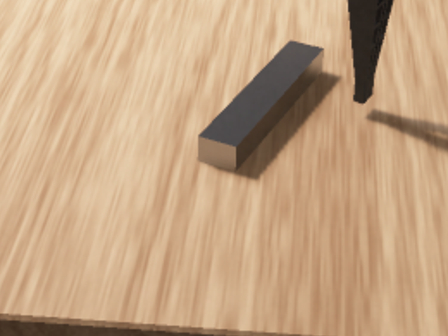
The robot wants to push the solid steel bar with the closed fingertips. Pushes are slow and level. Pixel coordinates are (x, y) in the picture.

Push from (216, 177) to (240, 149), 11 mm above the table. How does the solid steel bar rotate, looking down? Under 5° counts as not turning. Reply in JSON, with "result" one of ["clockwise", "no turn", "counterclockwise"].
{"result": "no turn"}
